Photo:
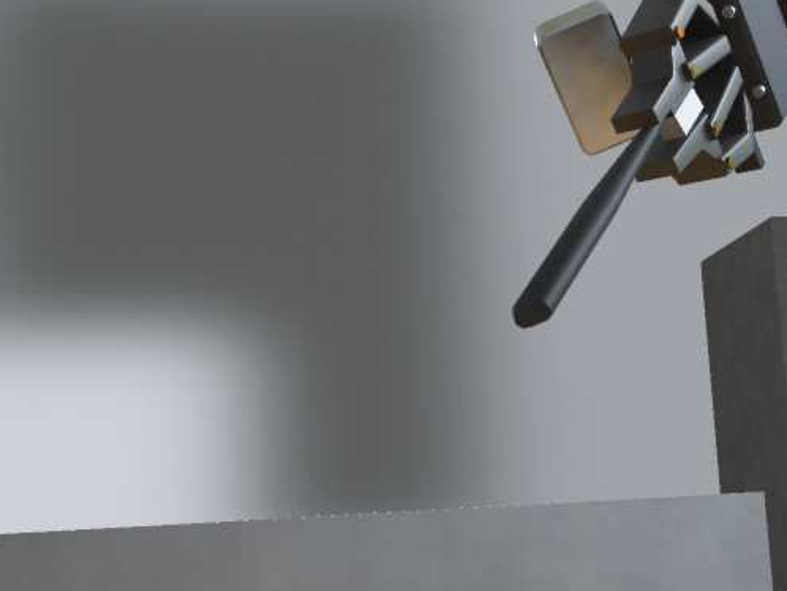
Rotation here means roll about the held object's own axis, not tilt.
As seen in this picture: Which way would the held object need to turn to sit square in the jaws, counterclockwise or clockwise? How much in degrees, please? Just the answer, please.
7.0° clockwise

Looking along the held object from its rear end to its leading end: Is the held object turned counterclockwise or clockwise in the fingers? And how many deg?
7.0° clockwise
